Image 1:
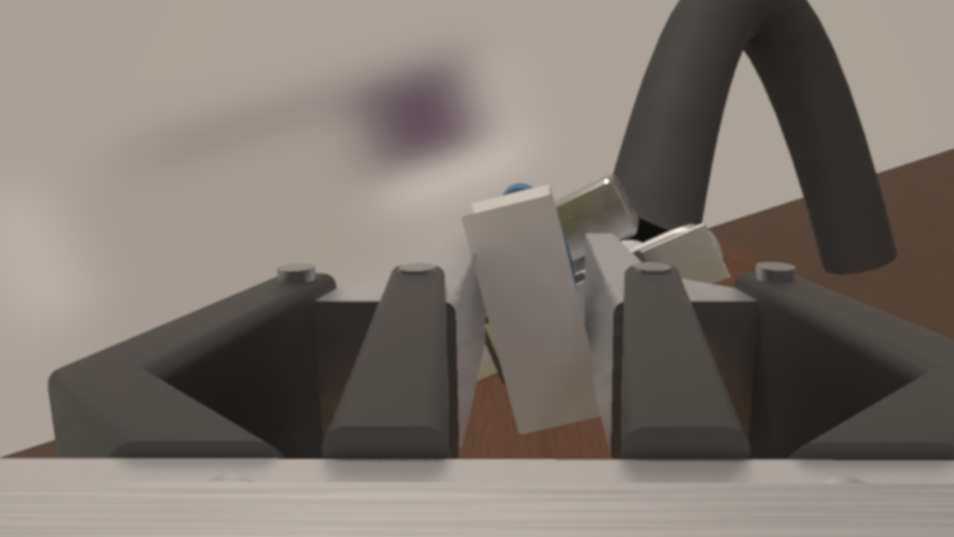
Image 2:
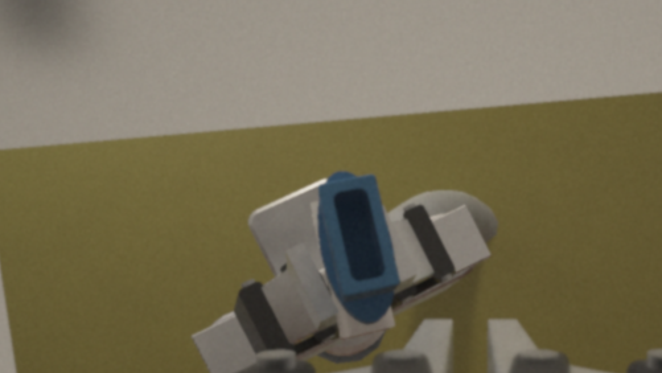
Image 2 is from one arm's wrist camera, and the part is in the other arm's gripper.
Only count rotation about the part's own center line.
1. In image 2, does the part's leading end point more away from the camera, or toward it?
toward

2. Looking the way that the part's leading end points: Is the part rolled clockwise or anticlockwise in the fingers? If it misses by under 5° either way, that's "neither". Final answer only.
anticlockwise

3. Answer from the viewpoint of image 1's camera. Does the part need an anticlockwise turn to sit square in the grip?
no
